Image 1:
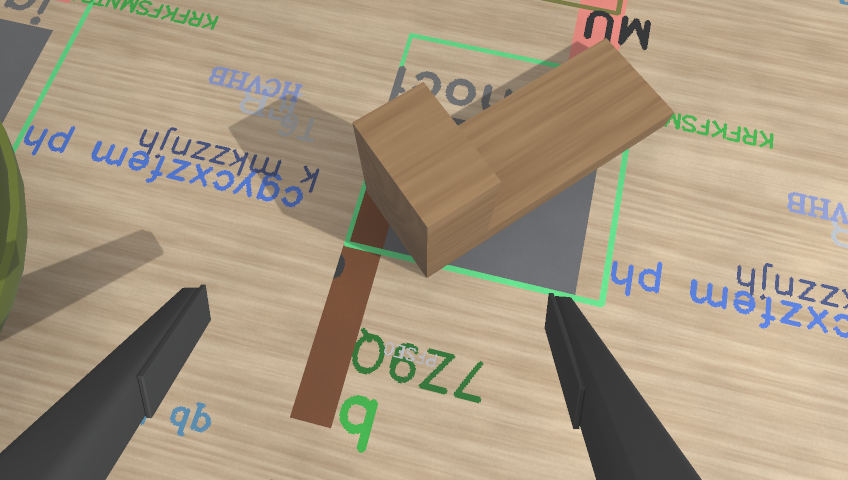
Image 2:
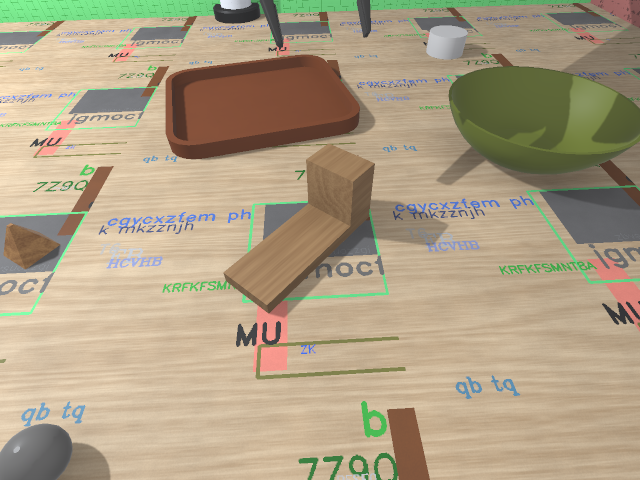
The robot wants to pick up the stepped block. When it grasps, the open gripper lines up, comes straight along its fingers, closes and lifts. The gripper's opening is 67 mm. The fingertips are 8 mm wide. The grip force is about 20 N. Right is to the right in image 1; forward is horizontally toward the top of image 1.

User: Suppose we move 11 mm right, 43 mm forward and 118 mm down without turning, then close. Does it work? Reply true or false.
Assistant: false

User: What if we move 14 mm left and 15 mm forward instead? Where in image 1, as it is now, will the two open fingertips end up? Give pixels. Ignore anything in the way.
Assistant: (150, 232) and (474, 240)

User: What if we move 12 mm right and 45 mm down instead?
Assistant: (308, 343) and (560, 349)
